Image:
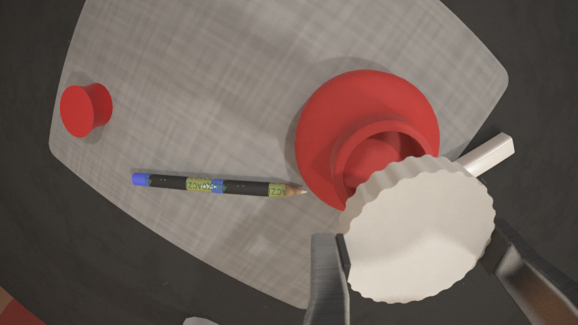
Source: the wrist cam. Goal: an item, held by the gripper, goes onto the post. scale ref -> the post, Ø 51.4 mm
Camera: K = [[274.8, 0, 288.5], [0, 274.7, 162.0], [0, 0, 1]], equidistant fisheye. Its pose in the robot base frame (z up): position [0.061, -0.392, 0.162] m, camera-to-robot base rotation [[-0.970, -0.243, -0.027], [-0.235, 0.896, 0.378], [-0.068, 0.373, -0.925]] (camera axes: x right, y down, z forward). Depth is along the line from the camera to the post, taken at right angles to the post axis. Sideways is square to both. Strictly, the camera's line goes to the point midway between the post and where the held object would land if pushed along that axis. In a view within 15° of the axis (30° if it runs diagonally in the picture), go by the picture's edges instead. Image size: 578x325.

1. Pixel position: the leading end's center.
(413, 228)
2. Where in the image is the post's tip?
(387, 174)
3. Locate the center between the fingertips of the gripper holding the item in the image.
(418, 245)
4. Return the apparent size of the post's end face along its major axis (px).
104
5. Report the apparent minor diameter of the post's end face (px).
91
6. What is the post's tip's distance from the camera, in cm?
13.0 cm
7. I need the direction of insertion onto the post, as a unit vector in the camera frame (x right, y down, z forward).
[0.07, -0.37, 0.93]
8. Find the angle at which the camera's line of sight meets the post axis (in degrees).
29.2
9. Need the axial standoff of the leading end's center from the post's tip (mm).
35.5
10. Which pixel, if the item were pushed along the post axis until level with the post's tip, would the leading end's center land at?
(389, 184)
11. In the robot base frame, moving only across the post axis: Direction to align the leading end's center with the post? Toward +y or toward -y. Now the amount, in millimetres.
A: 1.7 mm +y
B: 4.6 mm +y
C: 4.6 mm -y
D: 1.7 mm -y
C
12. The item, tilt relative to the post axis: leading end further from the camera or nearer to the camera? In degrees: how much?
0.5 deg nearer
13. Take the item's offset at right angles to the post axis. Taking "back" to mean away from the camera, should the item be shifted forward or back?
forward
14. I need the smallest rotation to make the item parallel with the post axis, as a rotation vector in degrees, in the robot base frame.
[1, 0, 0]
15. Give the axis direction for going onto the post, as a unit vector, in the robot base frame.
[0.00, 0.00, -1.00]
